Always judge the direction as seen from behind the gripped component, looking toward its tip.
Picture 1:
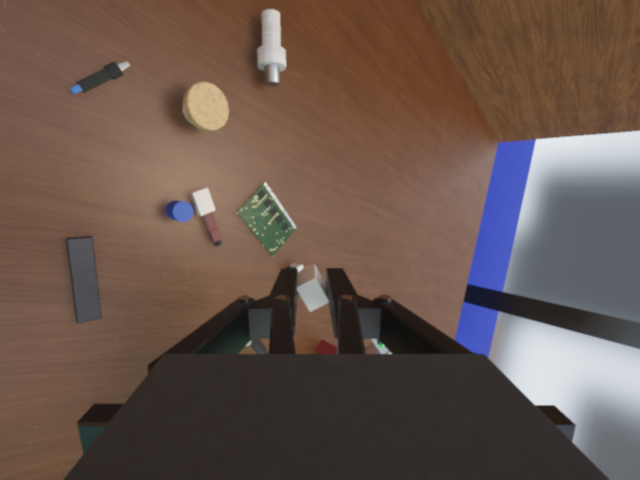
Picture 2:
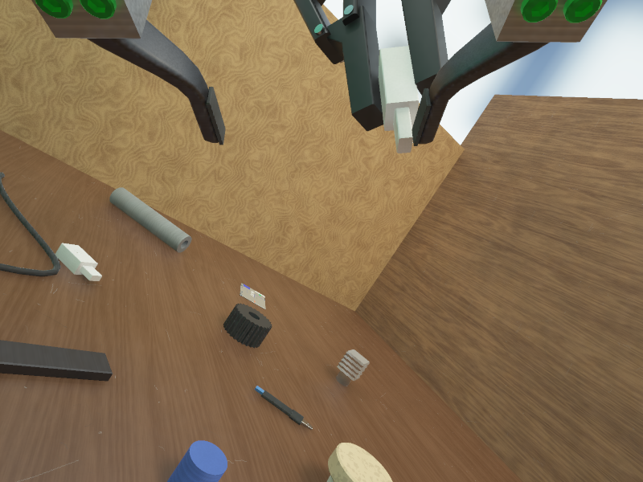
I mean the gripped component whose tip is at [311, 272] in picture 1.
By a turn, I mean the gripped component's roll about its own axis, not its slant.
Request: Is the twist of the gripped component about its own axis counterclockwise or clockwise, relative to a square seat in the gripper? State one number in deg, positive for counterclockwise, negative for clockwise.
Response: 28
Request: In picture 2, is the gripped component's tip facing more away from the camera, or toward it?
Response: Toward
